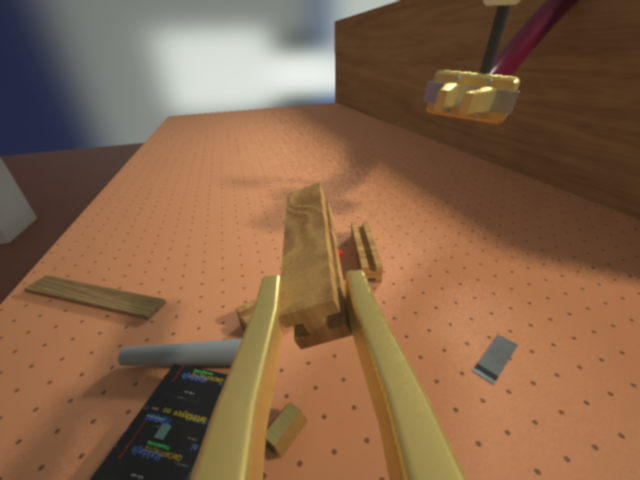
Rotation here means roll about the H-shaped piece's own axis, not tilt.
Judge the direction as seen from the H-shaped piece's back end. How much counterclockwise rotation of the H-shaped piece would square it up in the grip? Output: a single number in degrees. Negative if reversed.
-19.3

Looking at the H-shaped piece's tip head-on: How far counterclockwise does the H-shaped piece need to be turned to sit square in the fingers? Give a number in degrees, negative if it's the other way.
19.3

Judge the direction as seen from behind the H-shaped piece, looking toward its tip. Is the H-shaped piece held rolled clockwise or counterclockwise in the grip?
Counterclockwise

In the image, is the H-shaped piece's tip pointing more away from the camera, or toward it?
Away
